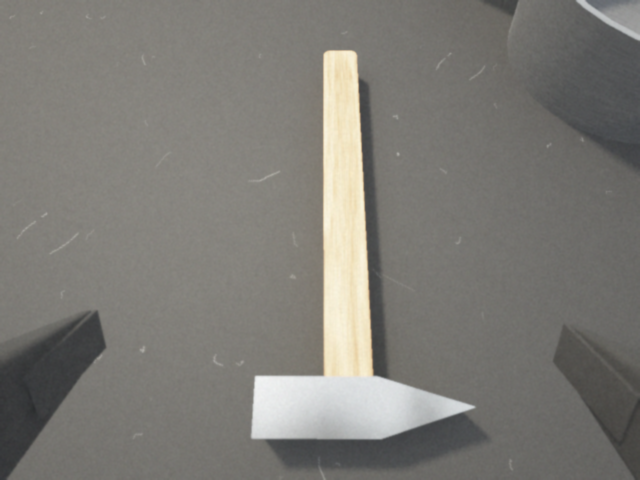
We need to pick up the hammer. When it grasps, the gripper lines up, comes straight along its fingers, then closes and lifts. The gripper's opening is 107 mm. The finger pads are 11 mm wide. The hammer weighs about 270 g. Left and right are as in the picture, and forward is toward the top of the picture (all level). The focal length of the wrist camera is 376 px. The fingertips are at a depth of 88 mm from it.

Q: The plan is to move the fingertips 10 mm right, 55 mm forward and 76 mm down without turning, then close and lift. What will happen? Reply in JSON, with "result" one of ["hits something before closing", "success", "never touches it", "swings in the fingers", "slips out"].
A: {"result": "success"}

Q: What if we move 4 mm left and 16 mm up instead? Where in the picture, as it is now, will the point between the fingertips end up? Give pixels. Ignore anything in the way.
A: (306, 321)

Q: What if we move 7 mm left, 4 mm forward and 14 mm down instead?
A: (301, 329)

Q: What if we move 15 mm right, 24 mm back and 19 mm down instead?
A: (384, 442)

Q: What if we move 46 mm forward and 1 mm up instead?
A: (325, 167)

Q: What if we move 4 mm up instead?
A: (326, 332)

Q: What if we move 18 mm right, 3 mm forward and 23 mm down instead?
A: (389, 338)

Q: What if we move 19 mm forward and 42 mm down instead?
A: (325, 300)

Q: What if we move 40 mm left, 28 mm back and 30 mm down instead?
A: (183, 457)
